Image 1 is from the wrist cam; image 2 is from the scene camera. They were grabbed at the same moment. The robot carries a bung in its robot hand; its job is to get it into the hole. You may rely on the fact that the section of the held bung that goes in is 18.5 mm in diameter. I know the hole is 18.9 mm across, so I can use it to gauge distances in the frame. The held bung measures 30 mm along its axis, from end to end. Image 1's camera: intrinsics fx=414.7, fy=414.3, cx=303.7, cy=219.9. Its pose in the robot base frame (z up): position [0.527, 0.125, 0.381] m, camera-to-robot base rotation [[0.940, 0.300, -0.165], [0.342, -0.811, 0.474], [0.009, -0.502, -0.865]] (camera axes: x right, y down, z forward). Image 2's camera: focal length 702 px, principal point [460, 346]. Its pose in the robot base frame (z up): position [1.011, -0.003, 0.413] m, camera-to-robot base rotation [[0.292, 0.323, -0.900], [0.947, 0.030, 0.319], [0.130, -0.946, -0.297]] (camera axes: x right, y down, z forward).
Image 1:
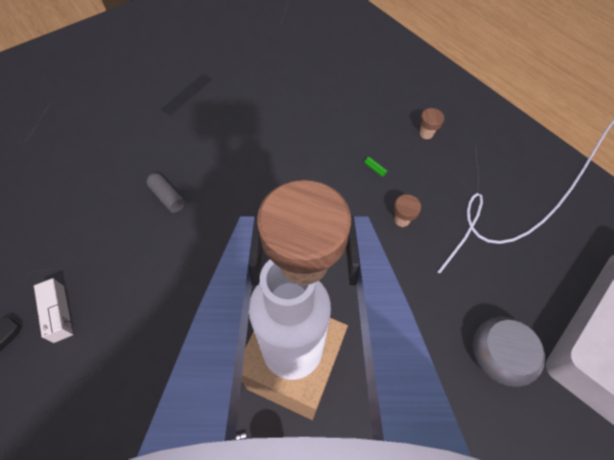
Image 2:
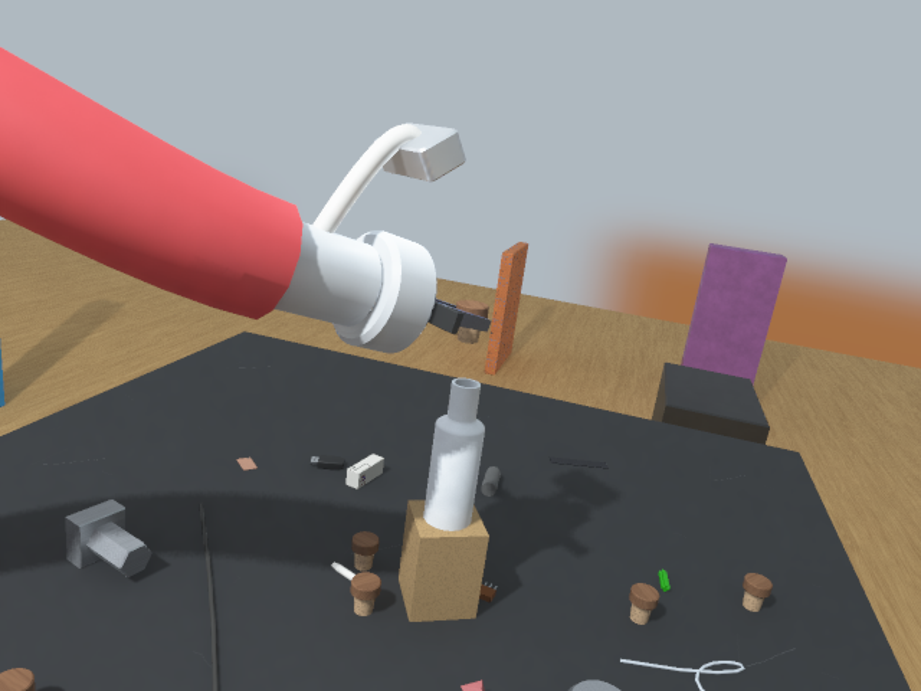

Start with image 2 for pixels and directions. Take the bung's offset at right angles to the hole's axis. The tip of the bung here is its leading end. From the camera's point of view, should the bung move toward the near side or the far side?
Toward the far side.

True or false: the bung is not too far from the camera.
True

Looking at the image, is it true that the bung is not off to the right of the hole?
Yes

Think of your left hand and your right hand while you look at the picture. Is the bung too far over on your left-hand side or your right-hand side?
It's too far over on the left-hand side.

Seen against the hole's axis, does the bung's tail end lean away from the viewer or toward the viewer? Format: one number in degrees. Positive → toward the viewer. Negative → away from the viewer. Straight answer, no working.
-1
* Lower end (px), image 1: [304, 262]
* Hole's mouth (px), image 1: [287, 278]
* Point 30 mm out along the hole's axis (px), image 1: [285, 247]
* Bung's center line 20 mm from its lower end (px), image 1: [304, 233]
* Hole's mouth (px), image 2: [466, 383]
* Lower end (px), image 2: [467, 340]
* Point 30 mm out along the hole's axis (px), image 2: [471, 349]
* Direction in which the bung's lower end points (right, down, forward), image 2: [-0.13, 0.95, 0.29]
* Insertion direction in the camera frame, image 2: [-0.13, 0.95, 0.30]
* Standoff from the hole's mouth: 40.4 mm
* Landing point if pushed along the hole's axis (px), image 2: [461, 387]
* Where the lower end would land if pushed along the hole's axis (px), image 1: [303, 301]
